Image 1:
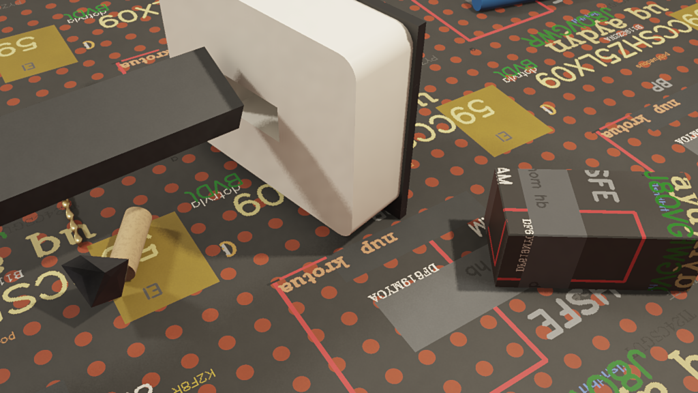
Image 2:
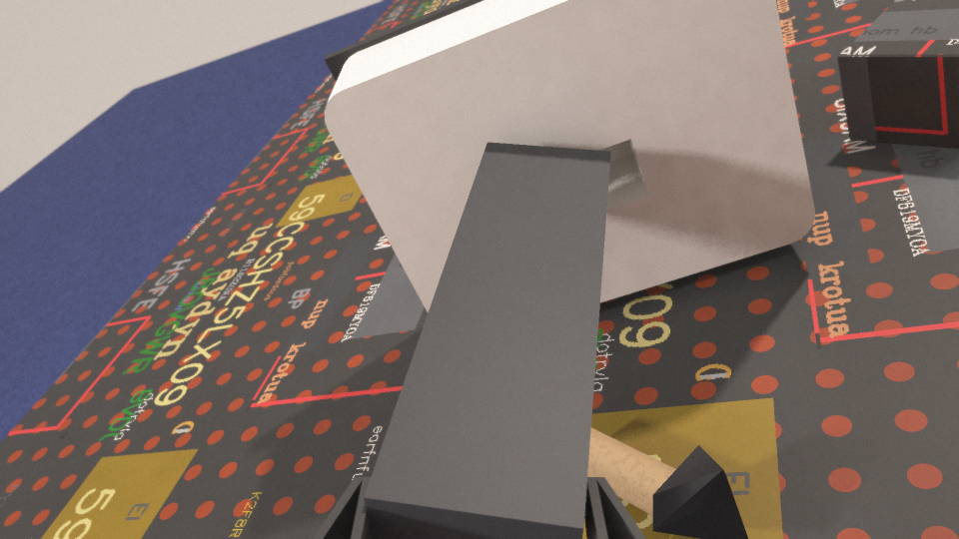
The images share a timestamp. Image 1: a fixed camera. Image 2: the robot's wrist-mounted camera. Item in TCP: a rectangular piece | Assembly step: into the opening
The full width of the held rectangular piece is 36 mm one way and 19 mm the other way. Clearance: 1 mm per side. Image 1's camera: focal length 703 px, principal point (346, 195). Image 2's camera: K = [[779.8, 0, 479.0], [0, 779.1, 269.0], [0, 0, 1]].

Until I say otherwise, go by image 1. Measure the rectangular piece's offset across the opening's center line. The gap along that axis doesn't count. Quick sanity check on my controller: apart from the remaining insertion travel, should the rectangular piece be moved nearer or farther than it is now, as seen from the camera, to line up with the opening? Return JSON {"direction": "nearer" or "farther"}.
{"direction": "farther"}
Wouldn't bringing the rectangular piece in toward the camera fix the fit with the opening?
No
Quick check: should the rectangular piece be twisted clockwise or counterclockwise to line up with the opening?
counterclockwise
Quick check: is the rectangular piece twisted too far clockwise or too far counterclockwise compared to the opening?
clockwise
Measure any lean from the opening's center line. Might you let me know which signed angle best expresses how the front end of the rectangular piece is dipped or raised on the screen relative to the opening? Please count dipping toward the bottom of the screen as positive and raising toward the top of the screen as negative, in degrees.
+7.2°
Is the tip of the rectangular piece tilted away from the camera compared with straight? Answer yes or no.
no
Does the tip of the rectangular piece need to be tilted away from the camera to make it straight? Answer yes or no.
yes
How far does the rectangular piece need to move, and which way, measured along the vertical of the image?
15.1 mm toward the bottom
